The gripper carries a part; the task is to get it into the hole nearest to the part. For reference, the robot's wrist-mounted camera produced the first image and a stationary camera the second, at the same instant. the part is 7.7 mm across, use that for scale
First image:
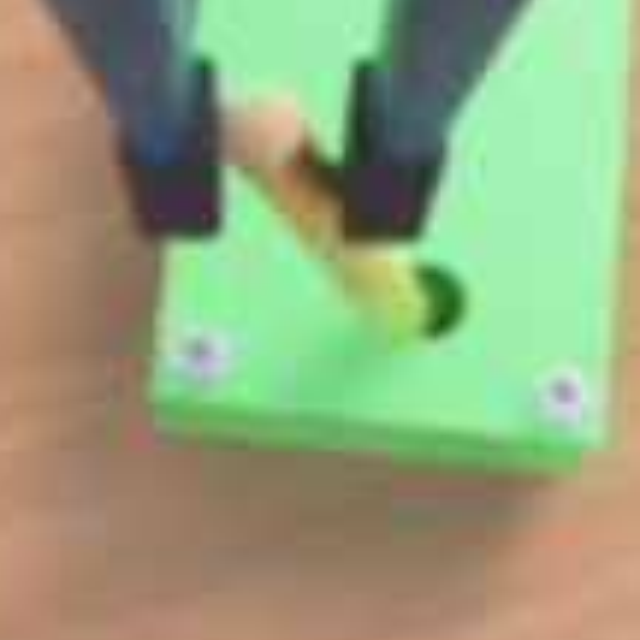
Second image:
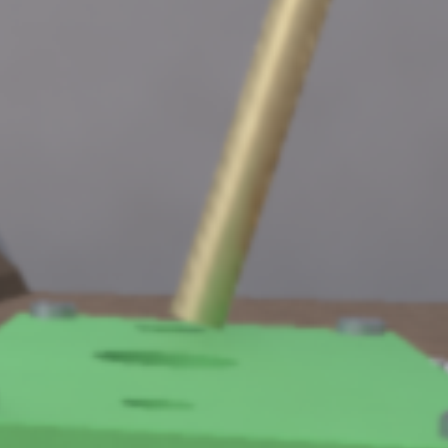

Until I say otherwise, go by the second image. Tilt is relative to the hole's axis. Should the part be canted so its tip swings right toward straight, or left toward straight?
Right
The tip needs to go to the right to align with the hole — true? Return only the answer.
No
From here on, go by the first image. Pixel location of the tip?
[398, 315]
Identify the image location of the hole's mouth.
[428, 300]
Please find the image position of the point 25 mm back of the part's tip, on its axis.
[357, 259]
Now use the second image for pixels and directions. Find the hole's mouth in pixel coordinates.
[170, 329]
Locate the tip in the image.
[196, 321]
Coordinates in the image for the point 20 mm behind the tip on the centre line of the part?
[242, 180]
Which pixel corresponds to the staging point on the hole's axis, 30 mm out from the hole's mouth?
[183, 104]
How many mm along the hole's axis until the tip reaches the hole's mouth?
1.1 mm
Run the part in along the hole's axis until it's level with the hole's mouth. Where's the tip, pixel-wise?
[195, 329]
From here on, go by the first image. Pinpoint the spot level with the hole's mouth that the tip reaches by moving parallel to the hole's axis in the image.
[398, 317]
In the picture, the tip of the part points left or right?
right
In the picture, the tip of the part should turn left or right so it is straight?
left
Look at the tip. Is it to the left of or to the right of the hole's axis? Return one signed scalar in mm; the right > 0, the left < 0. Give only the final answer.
-3.8
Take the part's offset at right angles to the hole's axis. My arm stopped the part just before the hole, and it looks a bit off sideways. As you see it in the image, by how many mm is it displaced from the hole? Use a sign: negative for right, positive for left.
+3.8 mm
